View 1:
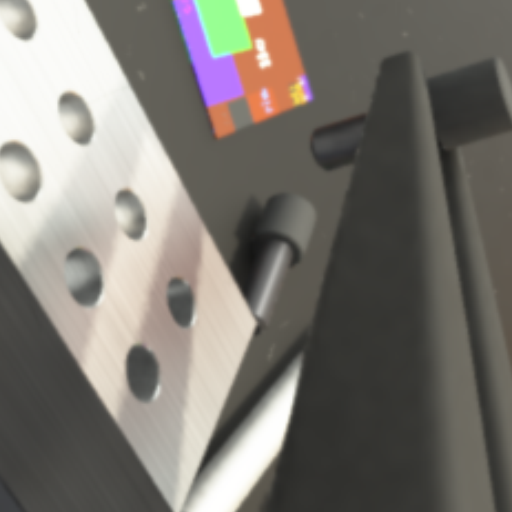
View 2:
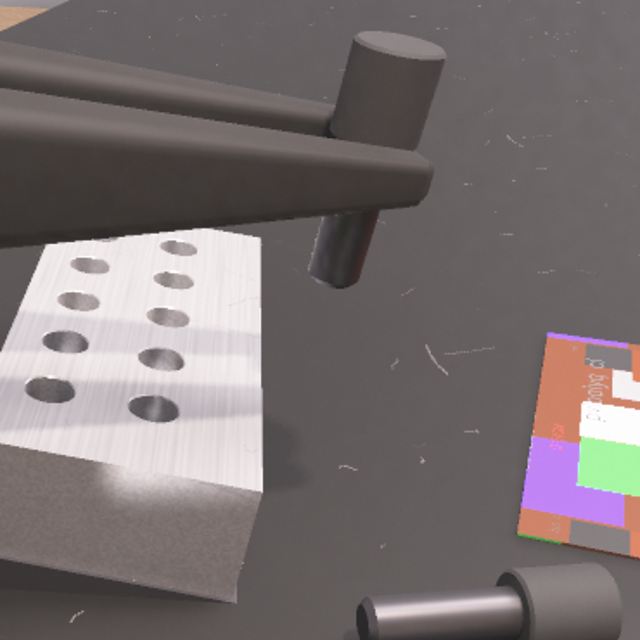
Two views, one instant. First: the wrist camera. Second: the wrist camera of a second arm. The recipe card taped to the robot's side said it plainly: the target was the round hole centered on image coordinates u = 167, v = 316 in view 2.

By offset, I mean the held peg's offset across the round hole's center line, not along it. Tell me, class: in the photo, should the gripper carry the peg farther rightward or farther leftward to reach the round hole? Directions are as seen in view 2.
It should carry it farther leftward.
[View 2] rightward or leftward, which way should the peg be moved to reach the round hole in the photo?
leftward
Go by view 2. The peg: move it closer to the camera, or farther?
Farther
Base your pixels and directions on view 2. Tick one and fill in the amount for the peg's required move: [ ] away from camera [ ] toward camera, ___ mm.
Away from camera, 25 mm
